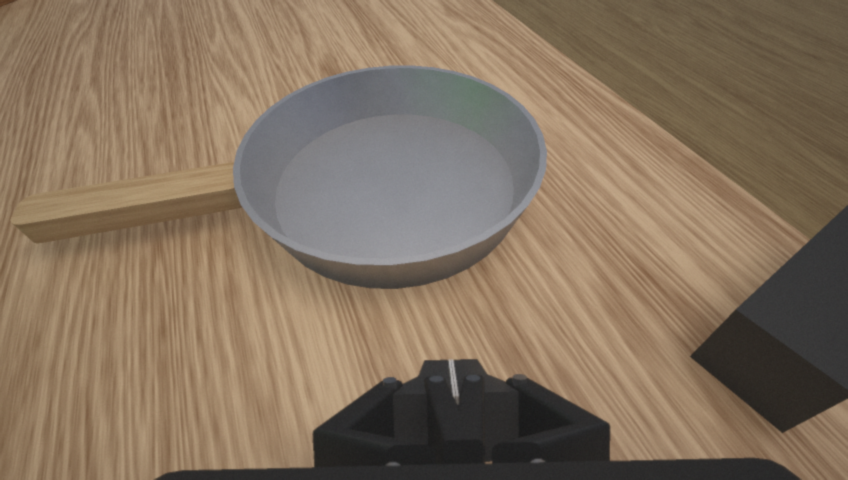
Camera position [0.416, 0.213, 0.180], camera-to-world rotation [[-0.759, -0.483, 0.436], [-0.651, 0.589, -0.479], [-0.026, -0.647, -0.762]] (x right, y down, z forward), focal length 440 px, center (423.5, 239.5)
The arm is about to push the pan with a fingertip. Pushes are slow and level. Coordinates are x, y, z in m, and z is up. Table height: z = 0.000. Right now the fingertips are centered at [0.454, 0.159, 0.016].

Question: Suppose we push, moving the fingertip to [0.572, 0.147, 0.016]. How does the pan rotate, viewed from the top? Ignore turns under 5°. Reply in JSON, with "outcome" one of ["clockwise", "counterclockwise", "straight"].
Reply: {"outcome": "clockwise"}

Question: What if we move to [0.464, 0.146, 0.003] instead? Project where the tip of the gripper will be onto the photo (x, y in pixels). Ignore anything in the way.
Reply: [451, 363]
